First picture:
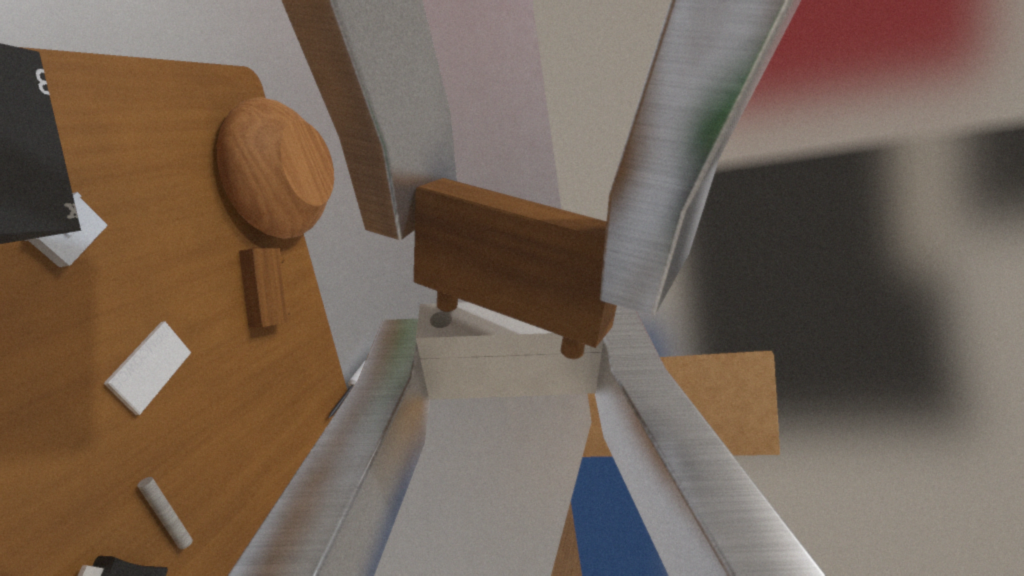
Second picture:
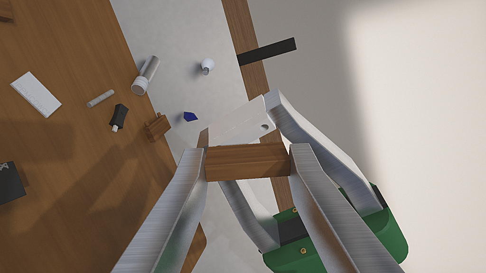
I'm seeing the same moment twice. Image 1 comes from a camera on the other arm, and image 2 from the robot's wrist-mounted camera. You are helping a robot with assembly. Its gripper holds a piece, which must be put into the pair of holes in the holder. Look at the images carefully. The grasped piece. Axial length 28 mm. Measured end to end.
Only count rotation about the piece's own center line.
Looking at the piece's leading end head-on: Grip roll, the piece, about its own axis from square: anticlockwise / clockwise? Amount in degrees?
1° clockwise

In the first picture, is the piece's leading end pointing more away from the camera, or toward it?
away

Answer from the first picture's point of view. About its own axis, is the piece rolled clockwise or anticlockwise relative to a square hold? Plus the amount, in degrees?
1° anticlockwise

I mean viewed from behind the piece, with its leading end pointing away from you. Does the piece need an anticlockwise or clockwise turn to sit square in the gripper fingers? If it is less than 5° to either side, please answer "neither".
neither

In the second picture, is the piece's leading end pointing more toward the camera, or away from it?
away
